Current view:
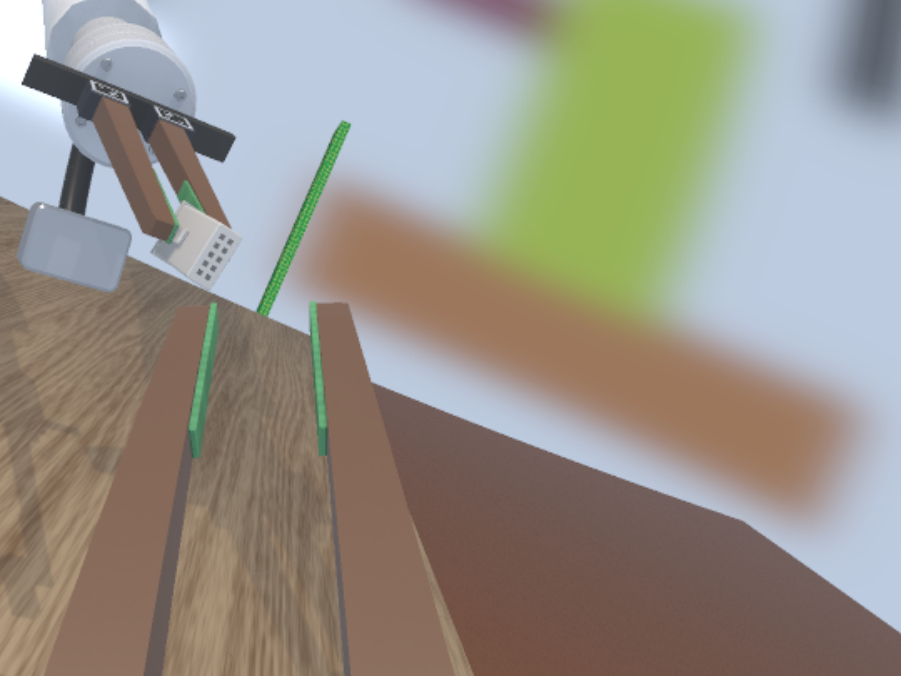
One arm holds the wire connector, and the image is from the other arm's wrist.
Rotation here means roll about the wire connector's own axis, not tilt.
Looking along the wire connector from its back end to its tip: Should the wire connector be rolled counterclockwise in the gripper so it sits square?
No
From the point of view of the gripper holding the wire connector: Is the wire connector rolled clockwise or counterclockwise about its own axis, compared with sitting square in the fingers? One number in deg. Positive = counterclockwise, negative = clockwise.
13
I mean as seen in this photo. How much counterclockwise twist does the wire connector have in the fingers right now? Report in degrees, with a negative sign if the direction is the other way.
-13
